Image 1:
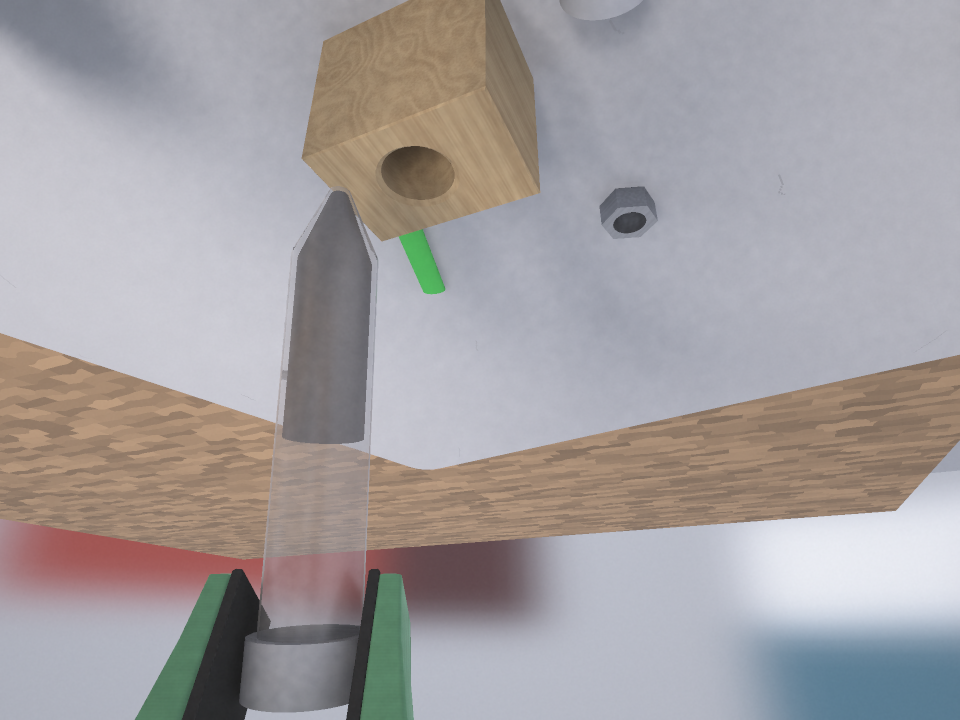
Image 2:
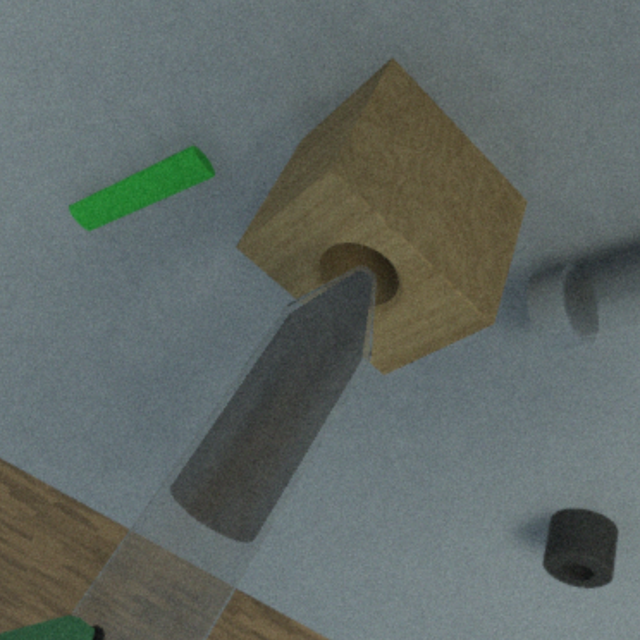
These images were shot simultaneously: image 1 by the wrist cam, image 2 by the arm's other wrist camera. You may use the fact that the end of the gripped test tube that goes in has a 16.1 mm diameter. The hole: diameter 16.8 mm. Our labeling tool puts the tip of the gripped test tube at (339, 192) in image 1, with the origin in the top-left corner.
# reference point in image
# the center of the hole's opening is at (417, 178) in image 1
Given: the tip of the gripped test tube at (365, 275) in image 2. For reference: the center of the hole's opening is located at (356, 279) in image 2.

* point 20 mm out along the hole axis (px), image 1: (413, 249)
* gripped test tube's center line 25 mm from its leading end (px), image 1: (332, 311)
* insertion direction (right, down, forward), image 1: [0.00, -0.90, 0.45]
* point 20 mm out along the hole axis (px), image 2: (324, 351)
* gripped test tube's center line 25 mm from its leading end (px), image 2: (293, 386)
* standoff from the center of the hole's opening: 16 mm
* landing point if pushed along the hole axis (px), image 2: (390, 217)
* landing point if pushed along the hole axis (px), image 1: (348, 133)
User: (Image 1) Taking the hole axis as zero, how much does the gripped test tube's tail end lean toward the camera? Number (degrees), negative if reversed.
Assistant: -9.5
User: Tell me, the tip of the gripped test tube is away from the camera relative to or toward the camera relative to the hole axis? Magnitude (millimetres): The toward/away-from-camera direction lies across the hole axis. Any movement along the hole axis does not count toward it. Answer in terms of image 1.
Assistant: 10 mm toward
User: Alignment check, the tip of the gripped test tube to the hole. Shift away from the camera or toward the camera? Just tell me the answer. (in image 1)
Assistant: away
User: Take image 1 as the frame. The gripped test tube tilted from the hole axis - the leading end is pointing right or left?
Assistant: left
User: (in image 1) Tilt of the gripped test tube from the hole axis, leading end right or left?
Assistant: left
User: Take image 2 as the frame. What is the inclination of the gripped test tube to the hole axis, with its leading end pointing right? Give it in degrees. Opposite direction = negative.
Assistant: 7.1
